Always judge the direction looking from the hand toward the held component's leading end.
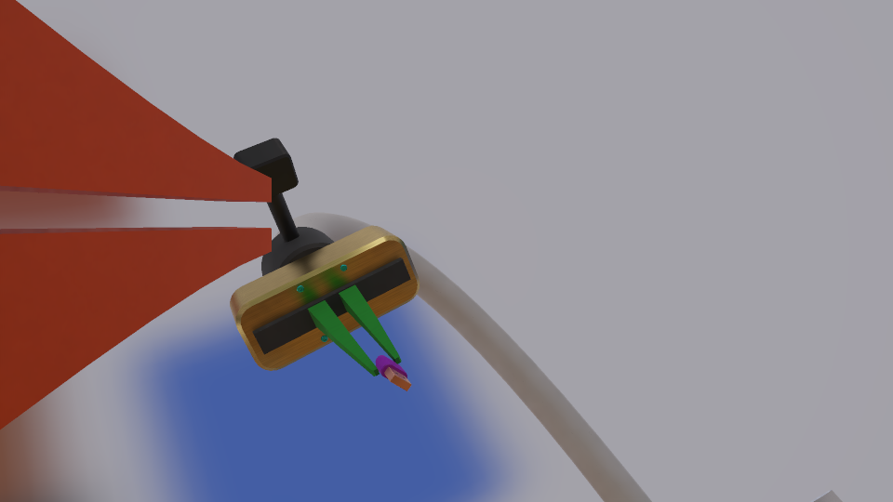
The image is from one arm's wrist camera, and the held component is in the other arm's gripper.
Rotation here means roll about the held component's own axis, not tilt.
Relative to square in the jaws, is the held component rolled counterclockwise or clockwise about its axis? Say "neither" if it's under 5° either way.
Clockwise

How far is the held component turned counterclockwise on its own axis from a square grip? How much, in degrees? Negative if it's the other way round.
-31
